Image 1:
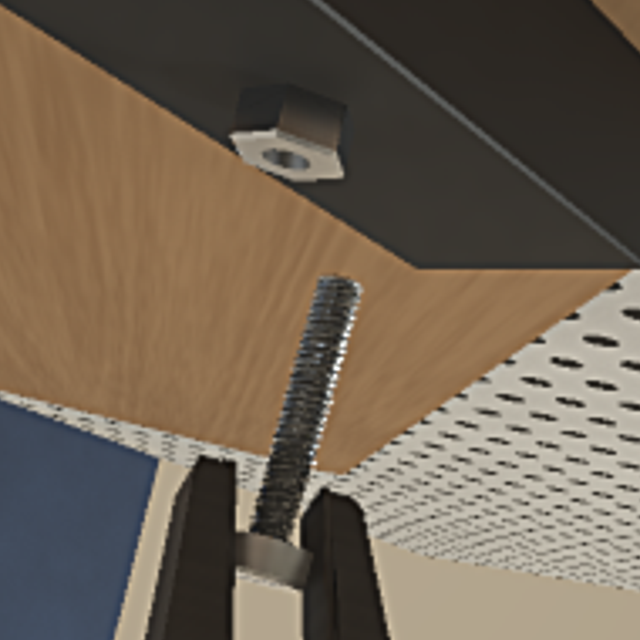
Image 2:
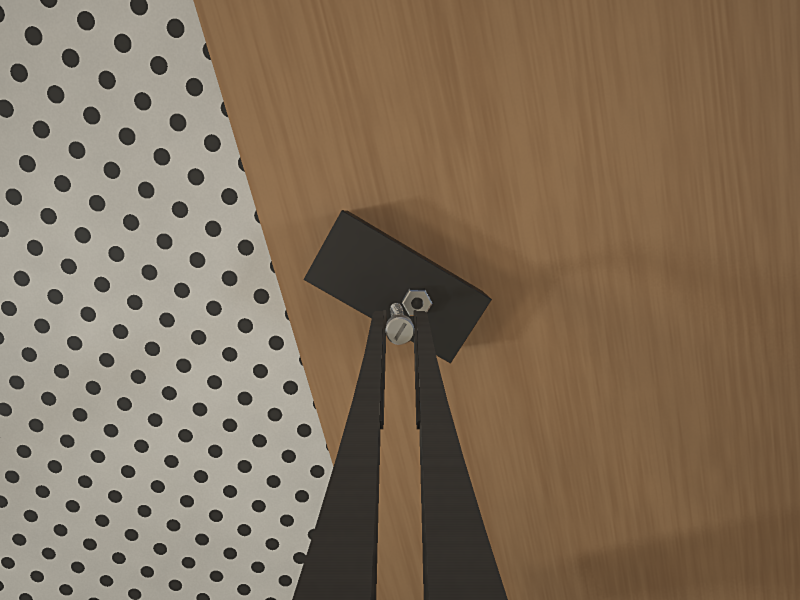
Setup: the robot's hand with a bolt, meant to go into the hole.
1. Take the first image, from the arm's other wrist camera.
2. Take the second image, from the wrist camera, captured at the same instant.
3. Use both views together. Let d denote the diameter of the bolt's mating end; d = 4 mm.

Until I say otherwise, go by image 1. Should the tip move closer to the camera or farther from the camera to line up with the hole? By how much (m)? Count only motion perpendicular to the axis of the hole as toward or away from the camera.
0.0021 m closer
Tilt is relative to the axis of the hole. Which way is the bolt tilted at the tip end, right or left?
Right
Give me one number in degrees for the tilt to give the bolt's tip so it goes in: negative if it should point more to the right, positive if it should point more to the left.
+2°
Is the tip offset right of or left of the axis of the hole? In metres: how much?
0.0068 m right
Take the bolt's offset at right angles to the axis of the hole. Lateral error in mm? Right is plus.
6.8 mm
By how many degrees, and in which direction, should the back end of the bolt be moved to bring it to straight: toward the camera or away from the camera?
2°, away from the camera
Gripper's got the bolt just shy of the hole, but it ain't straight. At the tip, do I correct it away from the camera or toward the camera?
Toward
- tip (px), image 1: [340, 282]
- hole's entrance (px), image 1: [286, 159]
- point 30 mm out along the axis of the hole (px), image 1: [199, 512]
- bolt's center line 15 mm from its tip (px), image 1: [292, 453]
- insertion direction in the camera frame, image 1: [0.23, -0.96, 0.15]
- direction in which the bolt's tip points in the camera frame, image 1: [0.27, -0.95, 0.18]
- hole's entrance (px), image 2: [417, 303]
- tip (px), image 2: [396, 308]
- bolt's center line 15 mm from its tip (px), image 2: [398, 320]
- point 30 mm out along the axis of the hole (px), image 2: [421, 325]
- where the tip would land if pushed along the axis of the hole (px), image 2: [396, 303]
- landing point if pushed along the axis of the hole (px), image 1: [363, 187]
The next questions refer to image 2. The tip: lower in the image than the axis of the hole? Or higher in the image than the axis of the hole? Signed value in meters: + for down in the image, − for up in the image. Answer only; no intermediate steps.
0.0000
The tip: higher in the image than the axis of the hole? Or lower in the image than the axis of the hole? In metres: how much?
0.0000 m
